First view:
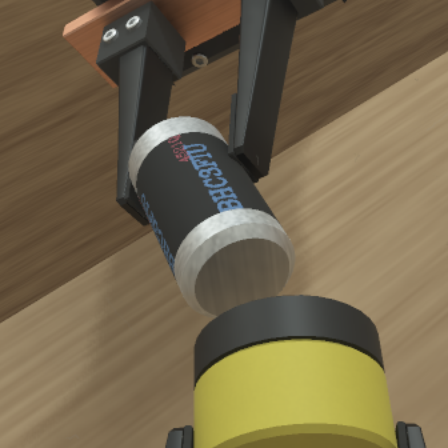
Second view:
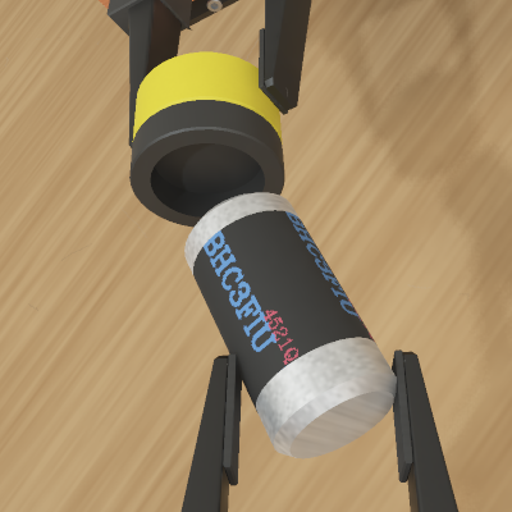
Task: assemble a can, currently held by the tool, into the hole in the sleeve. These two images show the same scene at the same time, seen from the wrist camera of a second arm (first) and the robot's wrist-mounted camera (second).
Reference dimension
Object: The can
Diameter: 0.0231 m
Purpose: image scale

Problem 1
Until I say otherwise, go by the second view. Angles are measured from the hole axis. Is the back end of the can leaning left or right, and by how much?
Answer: Right, 21°

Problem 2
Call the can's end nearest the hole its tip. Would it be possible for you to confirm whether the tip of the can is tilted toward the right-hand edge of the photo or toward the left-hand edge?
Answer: It is tilted toward the left-hand edge.

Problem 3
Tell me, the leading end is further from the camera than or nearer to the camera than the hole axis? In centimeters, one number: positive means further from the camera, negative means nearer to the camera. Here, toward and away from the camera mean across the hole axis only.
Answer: -0.43

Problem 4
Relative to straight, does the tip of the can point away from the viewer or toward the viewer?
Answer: away

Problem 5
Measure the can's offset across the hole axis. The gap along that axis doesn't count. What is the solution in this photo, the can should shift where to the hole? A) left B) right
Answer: A

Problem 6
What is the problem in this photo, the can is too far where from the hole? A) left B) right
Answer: B

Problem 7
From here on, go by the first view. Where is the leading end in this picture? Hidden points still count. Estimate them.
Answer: (243, 279)

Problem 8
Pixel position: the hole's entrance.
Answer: (286, 347)

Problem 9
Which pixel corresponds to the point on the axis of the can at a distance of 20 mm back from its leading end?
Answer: (210, 219)

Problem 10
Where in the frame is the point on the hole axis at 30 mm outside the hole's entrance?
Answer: (276, 219)

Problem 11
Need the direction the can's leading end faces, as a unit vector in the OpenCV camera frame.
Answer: [0.39, 0.62, -0.69]

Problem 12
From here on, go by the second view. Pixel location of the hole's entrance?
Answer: (208, 182)

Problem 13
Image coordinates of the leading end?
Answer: (236, 228)

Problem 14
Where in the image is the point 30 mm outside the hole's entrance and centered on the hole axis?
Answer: (207, 303)

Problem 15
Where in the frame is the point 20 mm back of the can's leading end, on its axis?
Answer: (279, 306)

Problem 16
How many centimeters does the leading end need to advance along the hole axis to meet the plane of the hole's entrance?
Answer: 1.56 cm

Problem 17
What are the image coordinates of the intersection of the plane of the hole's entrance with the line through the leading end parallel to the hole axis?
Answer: (235, 169)

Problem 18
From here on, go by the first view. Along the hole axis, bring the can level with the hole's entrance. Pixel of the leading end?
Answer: (246, 349)

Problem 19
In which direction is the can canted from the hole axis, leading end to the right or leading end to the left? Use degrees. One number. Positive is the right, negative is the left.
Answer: 18

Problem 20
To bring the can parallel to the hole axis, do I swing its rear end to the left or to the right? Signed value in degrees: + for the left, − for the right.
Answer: -18
